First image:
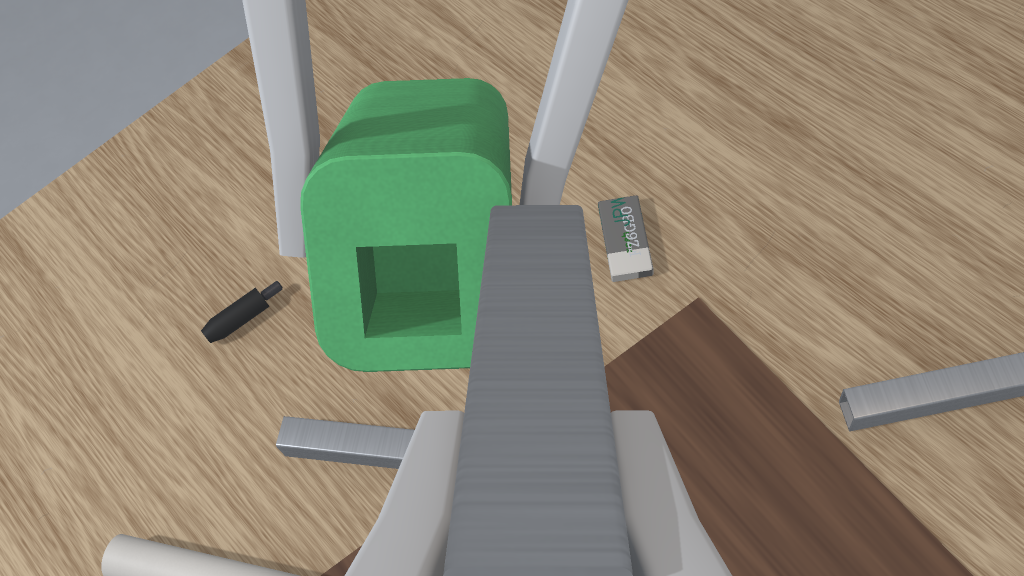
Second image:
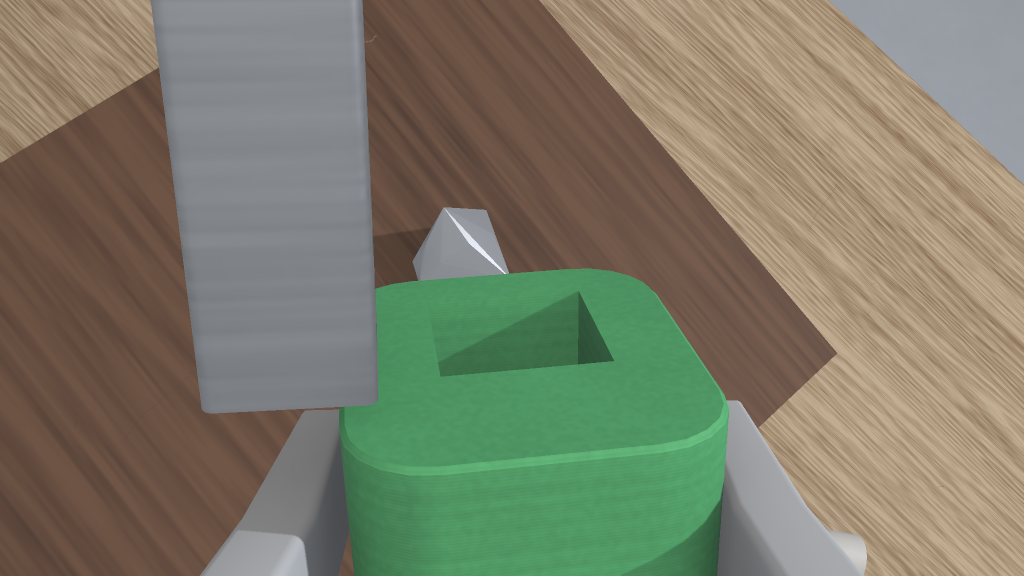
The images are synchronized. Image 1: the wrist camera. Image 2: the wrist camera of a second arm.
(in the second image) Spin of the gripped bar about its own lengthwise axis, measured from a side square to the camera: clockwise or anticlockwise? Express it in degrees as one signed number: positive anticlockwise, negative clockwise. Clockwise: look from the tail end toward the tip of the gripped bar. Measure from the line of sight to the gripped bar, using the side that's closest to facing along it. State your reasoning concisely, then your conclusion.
Across its tip, its midline runs from [211, 371] to [377, 363]
Square to the camera, that would run from [211, 375] to [377, 360]
So it's rolled about 6° clockwise
Answer: -6

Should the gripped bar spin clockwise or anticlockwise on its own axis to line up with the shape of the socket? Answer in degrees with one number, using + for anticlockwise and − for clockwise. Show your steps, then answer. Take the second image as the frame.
Across its tip, its midline runs from [211, 371] to [377, 363]
Matched to the socket, that would run from [211, 372] to [377, 362]
So it's rolled about 1° clockwise
Answer: 1

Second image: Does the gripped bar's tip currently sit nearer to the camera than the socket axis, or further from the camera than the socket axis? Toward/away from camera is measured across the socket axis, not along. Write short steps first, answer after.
The second image: tip at [295, 367], socket at [515, 330]
The first image: tip at [536, 248], socket at [409, 291]
Let g be the gap along the axis, d the offset away from the second image's camera, and s the offset to the right in the second image
s ≈ -21.3 mm
In the second image it looks -3.0 mm out along the axis: 0.9 g + 0.44 d + 0.05 s = -3.0
In the first image it looks -11.0 mm out along the axis: 0.39 g + 0.9 d + 0.21 s = -11.0
Solving: g = 1.8 mm, d = -8.0 mm
Answer: nearer

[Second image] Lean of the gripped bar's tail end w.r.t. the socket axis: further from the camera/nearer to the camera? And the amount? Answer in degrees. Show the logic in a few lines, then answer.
Tip at [295, 367]
30 mm back along its center line: [268, 38]
If it were straight, that would be at [255, 38]
The difference has a component of 0.4 px nearer to the camera
At about 2.6 px/mm, that's 0.4 / 2.6 = 0.2 mm
Its tail end leans asin(0.2 / 30) = 0° that way
Answer: 0°

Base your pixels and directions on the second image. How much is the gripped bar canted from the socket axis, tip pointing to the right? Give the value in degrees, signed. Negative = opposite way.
-2

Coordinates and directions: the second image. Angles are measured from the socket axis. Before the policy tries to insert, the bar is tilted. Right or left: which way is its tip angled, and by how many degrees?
Left, 2 degrees

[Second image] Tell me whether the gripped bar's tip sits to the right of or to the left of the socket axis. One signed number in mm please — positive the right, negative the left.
-21.3

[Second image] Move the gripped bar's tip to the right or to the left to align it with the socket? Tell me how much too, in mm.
right, 21.3 mm
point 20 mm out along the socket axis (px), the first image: [399, 343]
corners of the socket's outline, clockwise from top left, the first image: [355, 247], [456, 243], [461, 334], [364, 338]
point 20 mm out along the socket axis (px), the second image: [511, 140]
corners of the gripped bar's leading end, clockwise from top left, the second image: [222, 334], [377, 328], [378, 404], [199, 414]
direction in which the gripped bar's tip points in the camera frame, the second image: [-0.01, 0.91, 0.41]
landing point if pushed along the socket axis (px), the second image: [297, 385]
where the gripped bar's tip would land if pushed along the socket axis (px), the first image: [536, 244]
